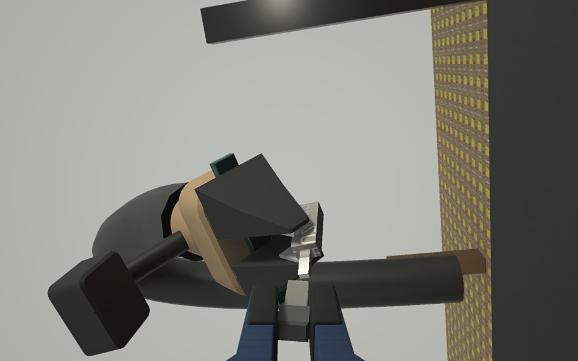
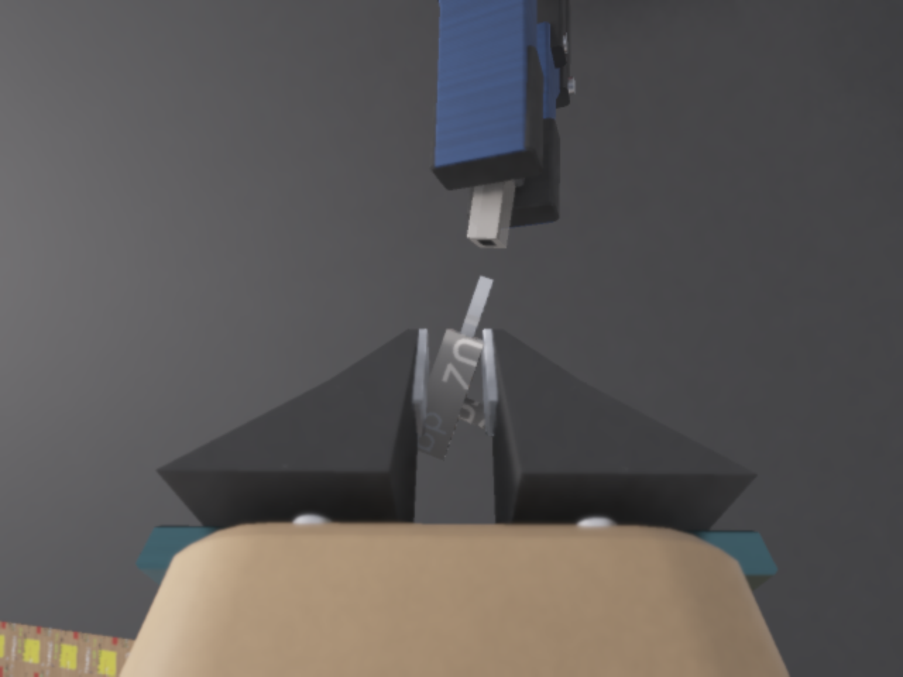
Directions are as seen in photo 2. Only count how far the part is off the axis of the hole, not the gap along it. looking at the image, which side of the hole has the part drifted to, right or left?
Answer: right
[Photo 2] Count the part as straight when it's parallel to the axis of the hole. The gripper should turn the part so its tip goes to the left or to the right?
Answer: So the tip goes to the left.
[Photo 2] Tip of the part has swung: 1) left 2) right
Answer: 2
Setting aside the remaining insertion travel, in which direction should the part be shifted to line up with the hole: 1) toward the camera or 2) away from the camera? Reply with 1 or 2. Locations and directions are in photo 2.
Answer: 1
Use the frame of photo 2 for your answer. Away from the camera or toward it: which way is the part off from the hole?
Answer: away
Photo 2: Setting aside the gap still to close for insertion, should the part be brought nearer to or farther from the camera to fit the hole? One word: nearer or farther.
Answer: nearer
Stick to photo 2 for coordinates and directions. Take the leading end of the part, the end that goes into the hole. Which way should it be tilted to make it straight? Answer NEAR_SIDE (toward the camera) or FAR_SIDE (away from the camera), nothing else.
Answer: FAR_SIDE
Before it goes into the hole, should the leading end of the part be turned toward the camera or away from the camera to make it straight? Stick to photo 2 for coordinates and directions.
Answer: away
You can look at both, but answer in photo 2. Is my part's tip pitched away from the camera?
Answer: No.
